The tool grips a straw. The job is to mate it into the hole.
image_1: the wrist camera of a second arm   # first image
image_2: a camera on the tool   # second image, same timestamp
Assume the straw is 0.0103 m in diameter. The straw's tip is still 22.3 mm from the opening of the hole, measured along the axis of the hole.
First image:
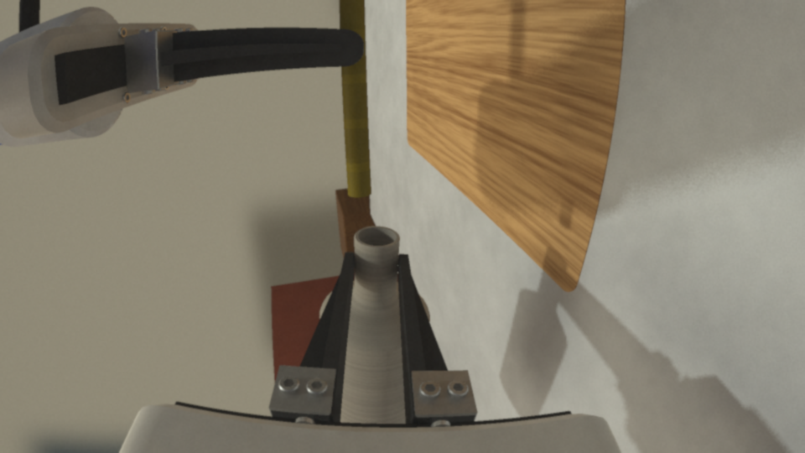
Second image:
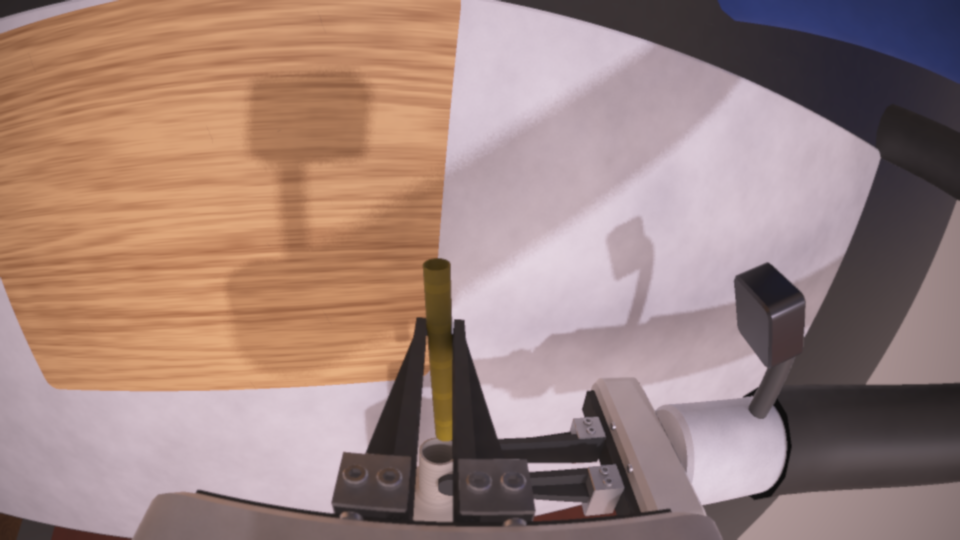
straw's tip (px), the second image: [445, 433]
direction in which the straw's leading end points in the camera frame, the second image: [-0.01, 0.87, 0.49]
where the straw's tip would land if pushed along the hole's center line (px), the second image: [444, 462]
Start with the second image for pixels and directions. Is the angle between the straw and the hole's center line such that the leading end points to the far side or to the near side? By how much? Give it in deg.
far side, 4 degrees
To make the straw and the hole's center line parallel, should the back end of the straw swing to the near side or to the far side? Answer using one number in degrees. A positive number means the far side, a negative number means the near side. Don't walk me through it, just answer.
+4
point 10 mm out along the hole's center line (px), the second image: [439, 438]
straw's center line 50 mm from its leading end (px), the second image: [441, 356]
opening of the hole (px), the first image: [377, 236]
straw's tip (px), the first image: [359, 193]
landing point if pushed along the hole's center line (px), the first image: [359, 238]
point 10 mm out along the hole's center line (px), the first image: [377, 216]
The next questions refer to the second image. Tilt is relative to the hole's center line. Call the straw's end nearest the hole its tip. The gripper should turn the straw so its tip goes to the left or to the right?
So the tip goes to the left.
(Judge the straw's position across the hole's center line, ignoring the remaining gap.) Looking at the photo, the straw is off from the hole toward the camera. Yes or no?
Yes
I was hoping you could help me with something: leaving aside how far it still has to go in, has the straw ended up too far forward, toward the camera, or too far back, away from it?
forward
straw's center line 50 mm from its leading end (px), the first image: [354, 77]
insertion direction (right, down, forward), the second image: [-0.08, 0.90, 0.42]
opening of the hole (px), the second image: [438, 450]
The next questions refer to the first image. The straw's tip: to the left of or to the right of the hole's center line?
left
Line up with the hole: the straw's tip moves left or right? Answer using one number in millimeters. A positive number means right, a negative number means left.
+8.3
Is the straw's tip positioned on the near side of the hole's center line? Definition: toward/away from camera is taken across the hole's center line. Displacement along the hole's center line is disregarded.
yes
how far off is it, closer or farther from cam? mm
closer, 2.6 mm
